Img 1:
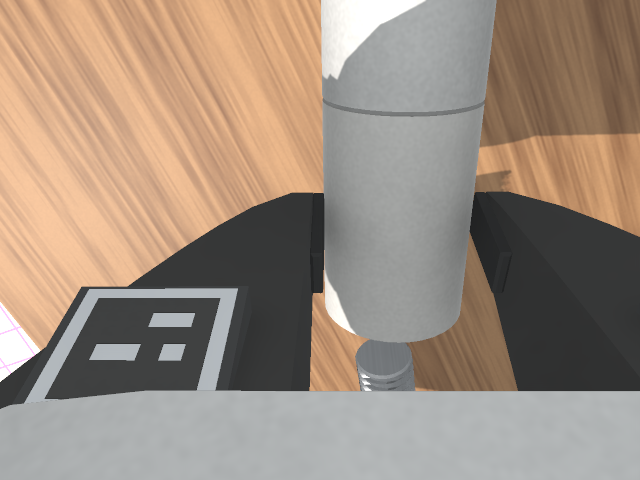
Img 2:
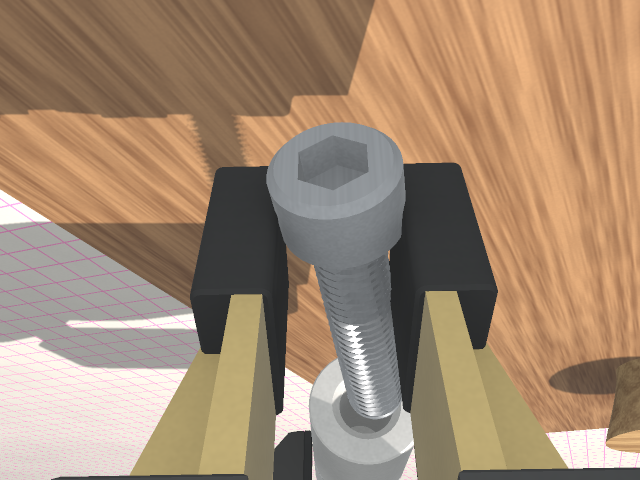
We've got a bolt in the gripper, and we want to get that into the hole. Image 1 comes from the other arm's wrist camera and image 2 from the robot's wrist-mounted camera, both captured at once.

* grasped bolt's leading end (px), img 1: (383, 354)
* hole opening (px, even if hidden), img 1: (391, 303)
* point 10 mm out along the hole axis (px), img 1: (389, 344)
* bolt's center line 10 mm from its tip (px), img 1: (387, 387)
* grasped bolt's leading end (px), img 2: (375, 394)
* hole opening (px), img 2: (366, 404)
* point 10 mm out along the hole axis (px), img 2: (368, 389)
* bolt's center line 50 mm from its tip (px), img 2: (347, 244)
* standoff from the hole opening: 11.5 mm
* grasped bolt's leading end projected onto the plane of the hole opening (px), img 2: (372, 410)
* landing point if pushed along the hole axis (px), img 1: (385, 307)
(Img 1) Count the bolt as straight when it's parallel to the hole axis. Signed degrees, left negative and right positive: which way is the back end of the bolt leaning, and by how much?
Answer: +7°
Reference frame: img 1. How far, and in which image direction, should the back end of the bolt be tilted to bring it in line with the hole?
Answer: 7° to the left
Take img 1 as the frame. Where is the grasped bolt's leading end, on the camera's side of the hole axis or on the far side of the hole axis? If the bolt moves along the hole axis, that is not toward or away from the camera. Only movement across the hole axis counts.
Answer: camera's side
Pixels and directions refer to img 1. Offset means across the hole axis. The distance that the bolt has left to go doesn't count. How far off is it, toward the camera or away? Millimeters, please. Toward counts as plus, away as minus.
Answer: +1.7 mm
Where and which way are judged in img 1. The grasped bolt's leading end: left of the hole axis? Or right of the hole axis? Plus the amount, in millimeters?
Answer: left, 1.2 mm
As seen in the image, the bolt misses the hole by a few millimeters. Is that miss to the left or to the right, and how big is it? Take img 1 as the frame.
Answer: To the left, 1.2 mm
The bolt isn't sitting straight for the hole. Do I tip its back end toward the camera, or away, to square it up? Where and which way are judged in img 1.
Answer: Toward
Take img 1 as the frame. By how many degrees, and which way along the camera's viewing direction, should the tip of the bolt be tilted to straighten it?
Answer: 9° away from the camera
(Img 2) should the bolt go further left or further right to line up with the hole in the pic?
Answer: further left
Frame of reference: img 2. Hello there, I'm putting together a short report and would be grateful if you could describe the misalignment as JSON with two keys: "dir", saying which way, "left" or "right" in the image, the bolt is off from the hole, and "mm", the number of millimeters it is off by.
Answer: {"dir": "right", "mm": 1.7}
